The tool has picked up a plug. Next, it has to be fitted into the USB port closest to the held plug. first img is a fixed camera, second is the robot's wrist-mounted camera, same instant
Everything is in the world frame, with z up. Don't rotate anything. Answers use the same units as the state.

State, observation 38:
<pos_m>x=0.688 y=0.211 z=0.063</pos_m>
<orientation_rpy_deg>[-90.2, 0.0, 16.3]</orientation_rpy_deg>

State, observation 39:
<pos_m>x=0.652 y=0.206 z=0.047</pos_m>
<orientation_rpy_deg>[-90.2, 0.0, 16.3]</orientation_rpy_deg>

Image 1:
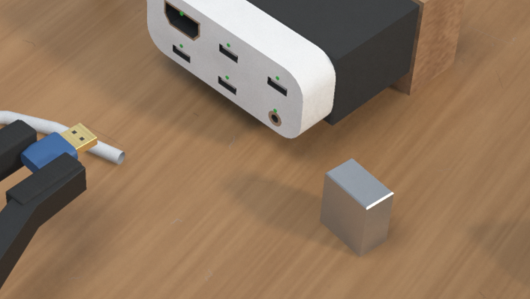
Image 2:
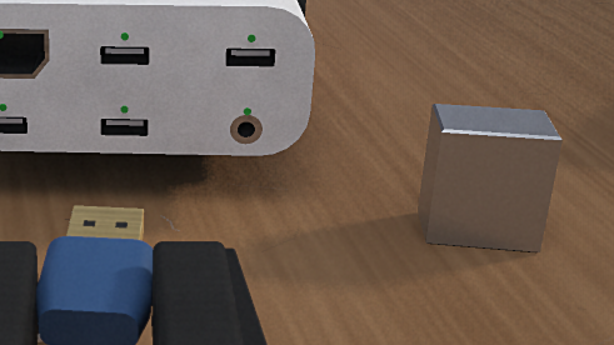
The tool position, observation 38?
x=0.688 y=0.211 z=0.063
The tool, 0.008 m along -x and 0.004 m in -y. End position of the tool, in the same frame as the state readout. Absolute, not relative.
x=0.644 y=0.202 z=0.047
